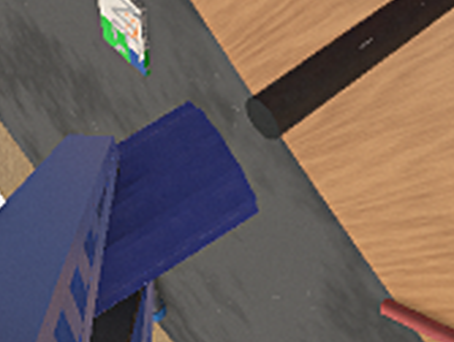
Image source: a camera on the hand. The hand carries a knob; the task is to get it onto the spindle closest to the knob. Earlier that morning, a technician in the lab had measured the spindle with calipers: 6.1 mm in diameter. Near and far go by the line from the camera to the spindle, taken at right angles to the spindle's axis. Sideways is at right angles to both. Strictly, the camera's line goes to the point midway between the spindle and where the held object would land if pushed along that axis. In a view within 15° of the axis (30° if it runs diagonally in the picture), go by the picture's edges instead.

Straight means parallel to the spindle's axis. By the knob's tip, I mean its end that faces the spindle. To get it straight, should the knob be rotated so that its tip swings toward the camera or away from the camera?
Away from the camera

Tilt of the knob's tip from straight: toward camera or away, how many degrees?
Toward, 14°

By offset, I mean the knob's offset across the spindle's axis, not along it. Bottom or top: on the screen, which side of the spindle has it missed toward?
bottom

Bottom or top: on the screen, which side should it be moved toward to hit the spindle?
top

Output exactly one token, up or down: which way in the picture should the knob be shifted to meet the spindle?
up
